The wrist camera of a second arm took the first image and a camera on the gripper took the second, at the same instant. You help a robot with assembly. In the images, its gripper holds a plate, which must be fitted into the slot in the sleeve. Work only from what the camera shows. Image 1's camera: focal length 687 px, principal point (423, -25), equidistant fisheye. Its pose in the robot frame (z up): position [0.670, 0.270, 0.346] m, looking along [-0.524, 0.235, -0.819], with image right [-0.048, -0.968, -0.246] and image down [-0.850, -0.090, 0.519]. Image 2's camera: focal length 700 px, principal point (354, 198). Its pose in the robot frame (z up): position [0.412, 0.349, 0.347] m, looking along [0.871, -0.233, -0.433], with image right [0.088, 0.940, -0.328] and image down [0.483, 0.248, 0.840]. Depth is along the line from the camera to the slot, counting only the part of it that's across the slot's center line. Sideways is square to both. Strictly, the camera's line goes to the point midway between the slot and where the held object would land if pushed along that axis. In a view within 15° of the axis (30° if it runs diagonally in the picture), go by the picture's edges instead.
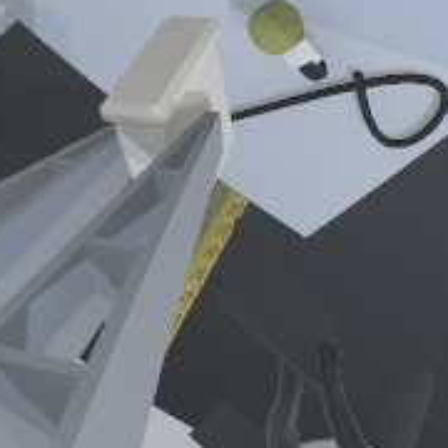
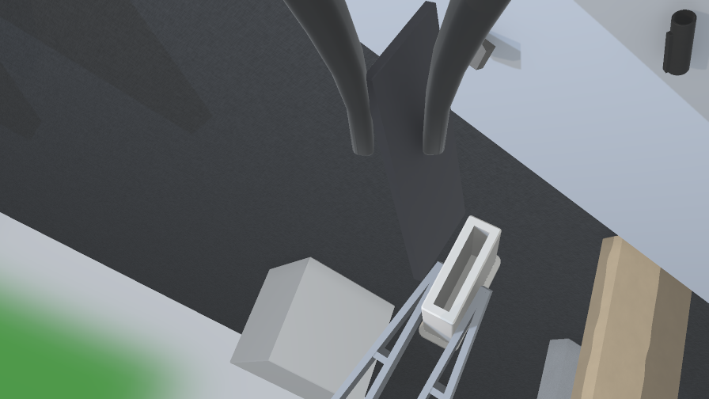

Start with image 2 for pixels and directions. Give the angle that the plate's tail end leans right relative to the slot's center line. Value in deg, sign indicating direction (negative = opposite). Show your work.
Tip at (440, 245)
50 mm back along its center line: (407, 76)
If it were straight, that would be at (437, 142)
The difference has a component of 33.0 px left
At about 6.06 px/mm, that's 33.0 / 6.06 = 5.4 mm
Its tail end leans asin(5.4 / 50) = 6° that way, so its tip points right
=> -6

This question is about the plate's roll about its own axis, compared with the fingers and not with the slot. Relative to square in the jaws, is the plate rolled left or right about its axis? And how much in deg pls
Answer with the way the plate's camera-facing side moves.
Left, 31°

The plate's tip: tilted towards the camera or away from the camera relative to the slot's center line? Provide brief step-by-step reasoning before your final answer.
Tip at (440, 245)
50 mm back along its center line: (407, 76)
If it were straight, that would be at (437, 142)
The difference has a component of 73.5 px away from the camera
At about 5.27 px/mm, that's 73.5 / 5.27 = 13.9 mm
Its tail end leans asin(13.9 / 50) = 16° that way, so its tip points towards the camera
=> Towards

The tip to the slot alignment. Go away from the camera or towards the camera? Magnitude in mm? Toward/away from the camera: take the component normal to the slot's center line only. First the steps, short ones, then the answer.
Image 2: tip at (440, 245), slot at (461, 267)
Image 1: tip at (230, 258), slot at (194, 180)
Let g be the gap along the axis, d the offset away from image 2's camera, and s the offset to the right in image 2
s ≈ -5.1 mm
In image 2 it looks 4.6 mm out along the axis: 0.3 g + 0.95 d + 0.05 s = 4.6
In image 1 it looks 17.4 mm out along the axis: 0.77 g - 0.37 d - 0.53 s = 17.4
Solving: g = 18.7 mm, d = -0.8 mm
=> Away, 0.8 mm

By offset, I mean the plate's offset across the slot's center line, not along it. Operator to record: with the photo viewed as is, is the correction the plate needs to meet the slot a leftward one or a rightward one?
Rightward

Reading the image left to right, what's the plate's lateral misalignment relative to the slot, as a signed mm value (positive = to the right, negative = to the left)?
-5.1 mm
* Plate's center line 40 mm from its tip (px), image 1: (304, 335)
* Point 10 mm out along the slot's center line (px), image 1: (205, 216)
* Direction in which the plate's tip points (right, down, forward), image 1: [-0.25, -0.77, -0.58]
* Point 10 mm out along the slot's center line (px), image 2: (462, 255)
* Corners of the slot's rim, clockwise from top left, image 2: (474, 225), (489, 232), (449, 312), (433, 303)
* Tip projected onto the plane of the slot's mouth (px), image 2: (441, 270)
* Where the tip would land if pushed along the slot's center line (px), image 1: (210, 192)
